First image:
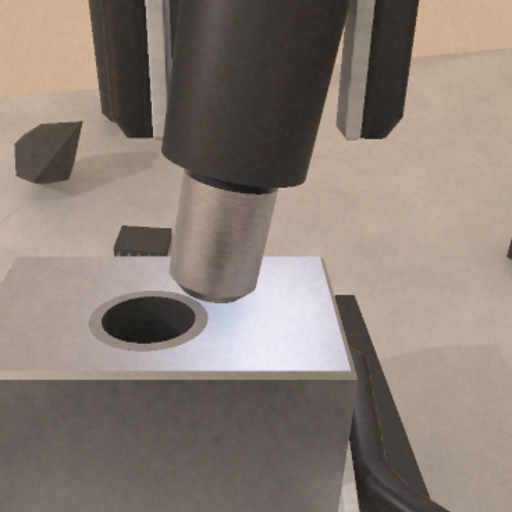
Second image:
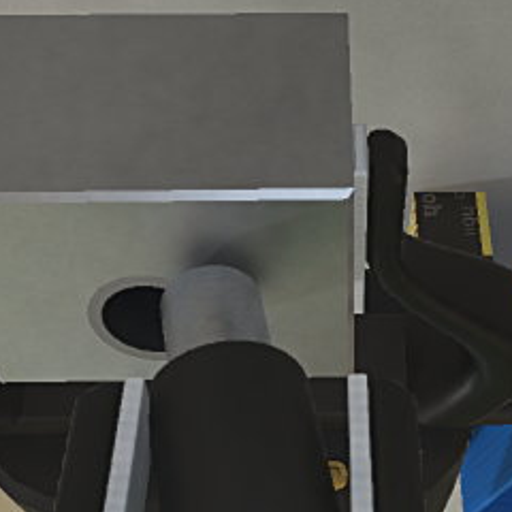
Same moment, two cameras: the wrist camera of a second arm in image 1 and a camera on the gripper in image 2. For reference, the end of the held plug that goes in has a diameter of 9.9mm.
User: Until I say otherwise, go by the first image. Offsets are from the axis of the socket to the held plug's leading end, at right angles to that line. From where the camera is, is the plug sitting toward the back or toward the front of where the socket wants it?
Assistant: back

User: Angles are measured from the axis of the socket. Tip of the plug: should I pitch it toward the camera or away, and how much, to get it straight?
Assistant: Away, 2°

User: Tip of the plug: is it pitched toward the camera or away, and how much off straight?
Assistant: Toward, 2°

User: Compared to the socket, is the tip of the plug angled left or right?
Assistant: Left.

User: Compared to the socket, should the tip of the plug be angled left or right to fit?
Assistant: Right.

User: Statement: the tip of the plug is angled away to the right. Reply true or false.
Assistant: false

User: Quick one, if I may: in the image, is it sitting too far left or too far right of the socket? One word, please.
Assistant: right

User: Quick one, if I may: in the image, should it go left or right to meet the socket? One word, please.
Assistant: left

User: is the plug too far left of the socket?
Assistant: no
